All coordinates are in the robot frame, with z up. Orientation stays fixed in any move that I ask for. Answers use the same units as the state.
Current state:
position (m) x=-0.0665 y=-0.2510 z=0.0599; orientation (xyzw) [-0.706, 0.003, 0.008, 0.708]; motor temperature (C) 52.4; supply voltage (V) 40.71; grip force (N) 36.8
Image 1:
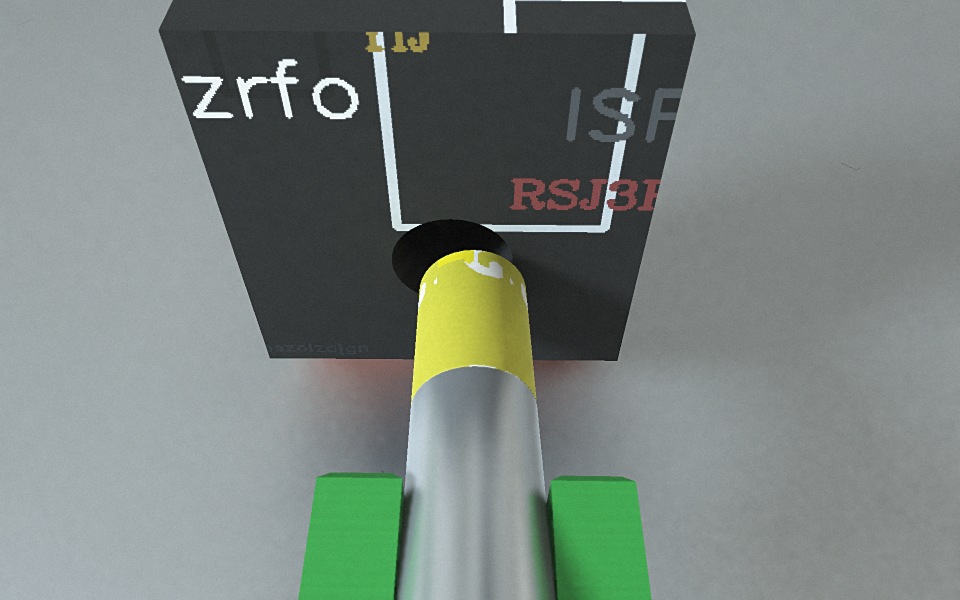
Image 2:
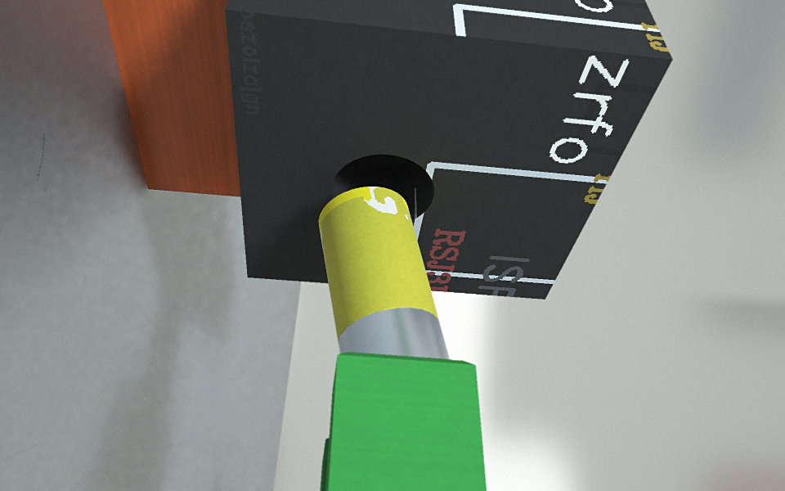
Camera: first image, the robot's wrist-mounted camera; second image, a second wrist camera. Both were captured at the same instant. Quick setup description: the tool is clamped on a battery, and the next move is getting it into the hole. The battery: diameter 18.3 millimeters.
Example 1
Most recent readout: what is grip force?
36.8 N
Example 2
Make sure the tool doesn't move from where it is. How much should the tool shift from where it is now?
x=0.0000 y=0.0000 z=0.0000
